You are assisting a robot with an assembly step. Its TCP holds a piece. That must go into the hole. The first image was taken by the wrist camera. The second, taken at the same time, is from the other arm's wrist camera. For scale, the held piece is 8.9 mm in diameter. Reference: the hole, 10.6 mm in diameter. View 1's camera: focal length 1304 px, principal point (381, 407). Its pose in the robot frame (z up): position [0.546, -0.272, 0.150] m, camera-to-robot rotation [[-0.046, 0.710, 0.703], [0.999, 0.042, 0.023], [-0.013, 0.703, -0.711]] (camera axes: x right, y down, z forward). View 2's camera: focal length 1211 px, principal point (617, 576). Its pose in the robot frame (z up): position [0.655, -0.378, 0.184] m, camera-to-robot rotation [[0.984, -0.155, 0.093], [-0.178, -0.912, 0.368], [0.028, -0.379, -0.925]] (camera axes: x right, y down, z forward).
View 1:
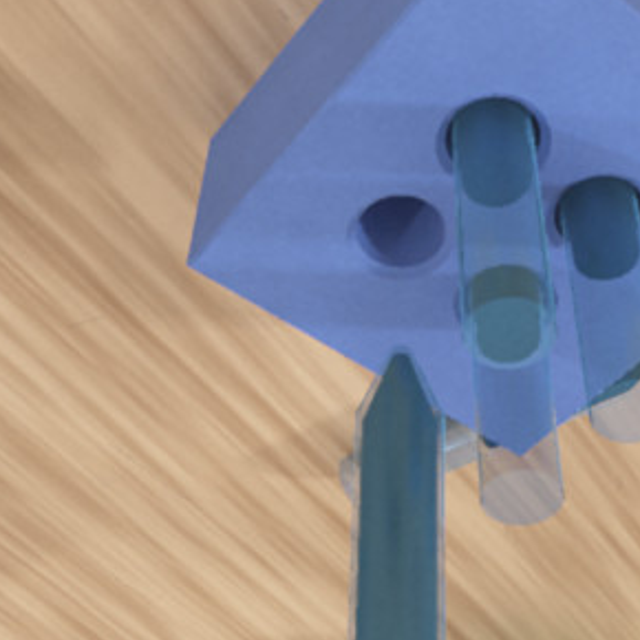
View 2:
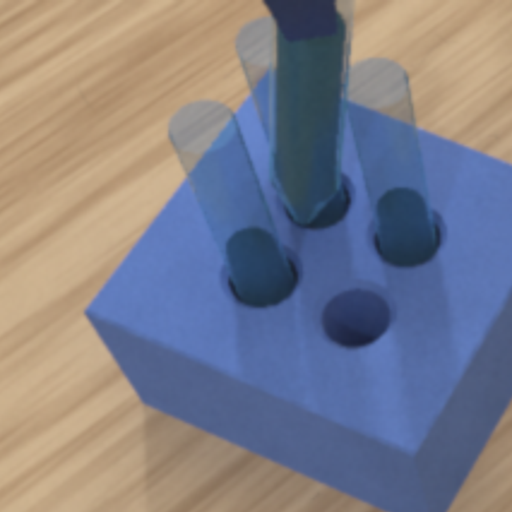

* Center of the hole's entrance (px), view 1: (400, 237)
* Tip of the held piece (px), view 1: (400, 351)
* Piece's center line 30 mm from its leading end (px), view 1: (396, 625)
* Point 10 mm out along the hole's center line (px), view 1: (400, 292)
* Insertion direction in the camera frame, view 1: [0.01, -0.70, 0.71]
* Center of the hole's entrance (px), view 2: (354, 313)
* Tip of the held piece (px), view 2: (302, 217)
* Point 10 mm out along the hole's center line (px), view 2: (342, 273)
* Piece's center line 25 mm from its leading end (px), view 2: (309, 74)
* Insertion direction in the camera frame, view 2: [-0.03, 0.38, 0.92]
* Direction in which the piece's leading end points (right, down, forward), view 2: [-0.26, 0.41, 0.88]
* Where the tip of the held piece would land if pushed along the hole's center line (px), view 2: (335, 317)
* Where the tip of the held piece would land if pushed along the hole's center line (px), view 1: (401, 216)
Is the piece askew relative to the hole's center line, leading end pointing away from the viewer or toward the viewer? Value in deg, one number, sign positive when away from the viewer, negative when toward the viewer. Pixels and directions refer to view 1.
-14
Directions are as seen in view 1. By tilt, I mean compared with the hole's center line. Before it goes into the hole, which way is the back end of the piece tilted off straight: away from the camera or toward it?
The back end is tilted 14° away from the camera.
